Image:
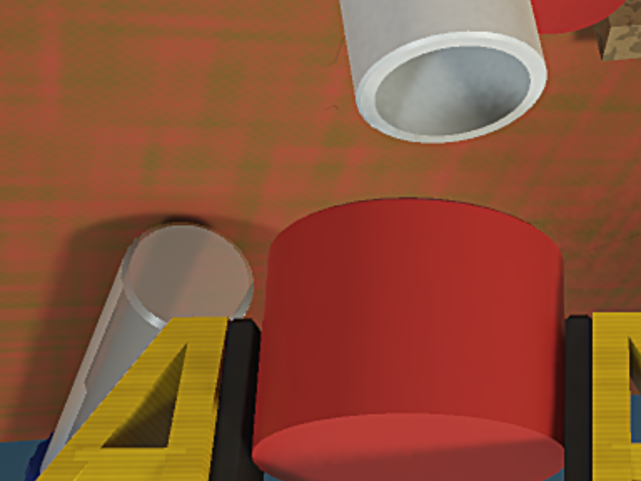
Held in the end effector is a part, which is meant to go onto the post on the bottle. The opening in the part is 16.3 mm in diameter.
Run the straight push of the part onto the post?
Not yet. Swing the part's back end 11° right, pivoting on its leading end. Shift the part 5 mm right. Then guide it straight on.

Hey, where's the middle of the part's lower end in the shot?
[418, 262]

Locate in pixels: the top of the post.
[453, 93]

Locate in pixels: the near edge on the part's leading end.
[401, 195]

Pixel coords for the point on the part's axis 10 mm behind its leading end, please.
[414, 395]

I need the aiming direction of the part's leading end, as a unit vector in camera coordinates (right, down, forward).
[-0.03, -0.92, 0.40]

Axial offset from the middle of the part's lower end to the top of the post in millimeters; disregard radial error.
14 mm

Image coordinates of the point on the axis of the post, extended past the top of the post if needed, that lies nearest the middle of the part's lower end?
[485, 253]

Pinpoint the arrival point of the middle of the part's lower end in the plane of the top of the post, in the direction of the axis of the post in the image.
[389, 100]
